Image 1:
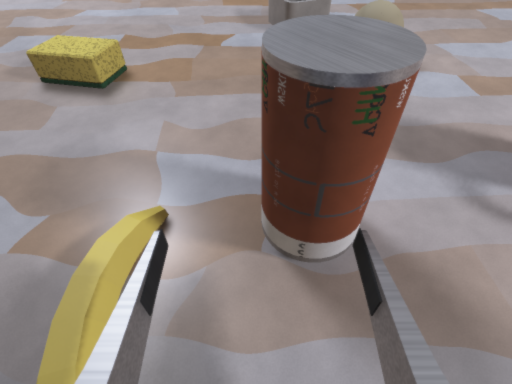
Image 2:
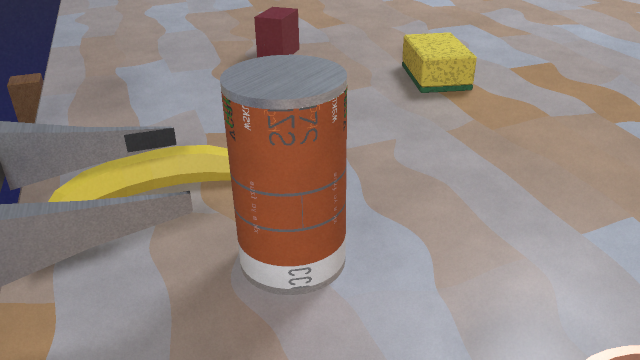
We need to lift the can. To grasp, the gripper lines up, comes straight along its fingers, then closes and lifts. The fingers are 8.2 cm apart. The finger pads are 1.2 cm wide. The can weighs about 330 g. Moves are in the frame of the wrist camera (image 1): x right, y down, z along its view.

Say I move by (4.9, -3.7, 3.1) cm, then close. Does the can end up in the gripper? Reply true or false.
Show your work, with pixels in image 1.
Open fingertips: (273, 159) and (427, 158)
Their height above the table: 6.4 cm
Way in: a finger hits the can at (273, 180).
Answer: false

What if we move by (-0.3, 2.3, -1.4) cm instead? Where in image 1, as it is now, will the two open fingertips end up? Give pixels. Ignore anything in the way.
(146, 303) and (360, 303)

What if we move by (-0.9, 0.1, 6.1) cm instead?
(180, 224) and (308, 223)

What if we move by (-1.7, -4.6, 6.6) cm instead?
(169, 151) and (294, 151)

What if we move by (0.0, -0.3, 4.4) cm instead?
(188, 220) and (330, 220)
